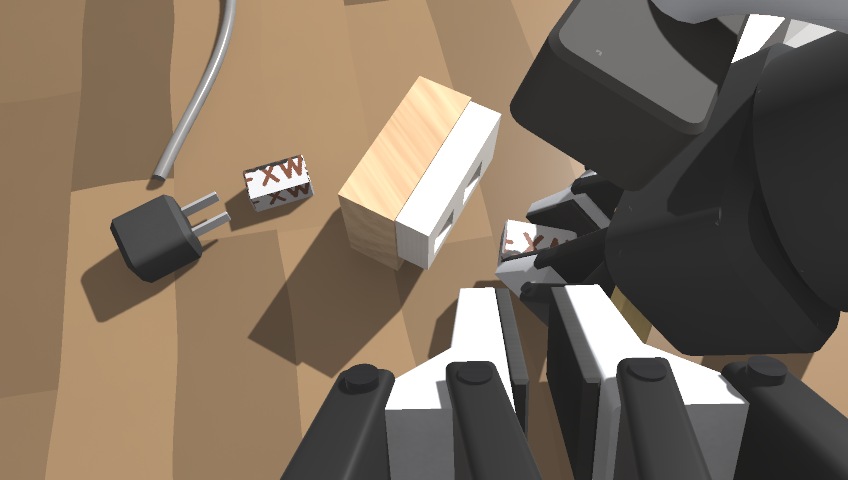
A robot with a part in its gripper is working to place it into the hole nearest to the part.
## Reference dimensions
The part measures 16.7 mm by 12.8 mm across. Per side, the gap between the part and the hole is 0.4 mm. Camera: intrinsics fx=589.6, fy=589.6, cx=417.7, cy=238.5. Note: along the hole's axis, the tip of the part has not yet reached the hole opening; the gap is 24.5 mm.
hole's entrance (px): (443, 231)
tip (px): (501, 243)
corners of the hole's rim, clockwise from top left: (453, 208), (452, 223), (434, 254), (434, 240)
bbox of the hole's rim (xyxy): [434, 208, 453, 254]
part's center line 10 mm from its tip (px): (524, 248)
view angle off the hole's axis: 80°
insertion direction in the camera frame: [-0.88, -0.43, 0.21]
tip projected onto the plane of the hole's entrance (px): (449, 219)

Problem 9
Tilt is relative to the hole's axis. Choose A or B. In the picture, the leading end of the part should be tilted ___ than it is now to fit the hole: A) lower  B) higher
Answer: B

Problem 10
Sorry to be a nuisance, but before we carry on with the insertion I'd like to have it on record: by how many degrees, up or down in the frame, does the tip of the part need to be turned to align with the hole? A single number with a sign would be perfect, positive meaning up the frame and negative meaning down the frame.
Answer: +15°

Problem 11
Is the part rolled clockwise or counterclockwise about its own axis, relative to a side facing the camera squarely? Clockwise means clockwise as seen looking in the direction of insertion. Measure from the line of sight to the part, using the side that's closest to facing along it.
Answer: clockwise

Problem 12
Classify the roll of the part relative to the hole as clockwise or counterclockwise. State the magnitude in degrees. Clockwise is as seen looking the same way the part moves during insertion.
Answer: clockwise, 6°

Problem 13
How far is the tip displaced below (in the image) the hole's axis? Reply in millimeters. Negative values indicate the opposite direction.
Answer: -6

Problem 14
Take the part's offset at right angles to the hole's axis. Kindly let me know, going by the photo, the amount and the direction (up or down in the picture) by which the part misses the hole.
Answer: Up, 6 mm

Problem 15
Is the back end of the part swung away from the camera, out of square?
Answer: Yes
